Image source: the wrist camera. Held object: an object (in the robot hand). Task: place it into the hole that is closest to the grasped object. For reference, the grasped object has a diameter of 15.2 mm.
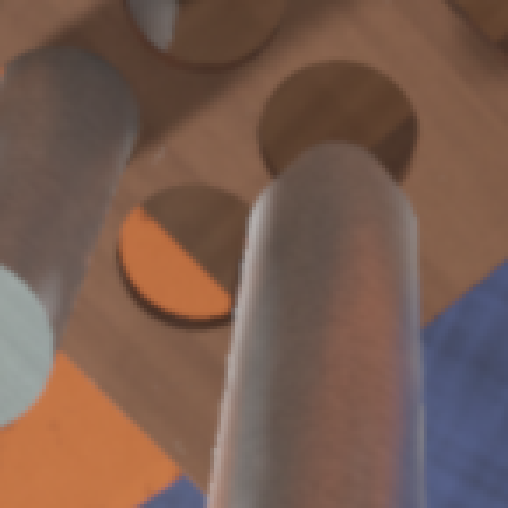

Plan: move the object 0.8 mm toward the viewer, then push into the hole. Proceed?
Not yet. Swing the object's rear end 5° toward the viewer, pivoting on its leading end. Then make that move, and slide it straight in.
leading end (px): (336, 188)
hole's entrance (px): (338, 136)
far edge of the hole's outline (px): (333, 211)
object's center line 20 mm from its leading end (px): (330, 296)
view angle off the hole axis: 21°
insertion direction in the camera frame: [0.02, -0.24, 0.97]
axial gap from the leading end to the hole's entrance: 11.5 mm
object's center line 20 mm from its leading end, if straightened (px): (330, 279)
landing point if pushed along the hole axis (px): (339, 144)
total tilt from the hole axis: 5°
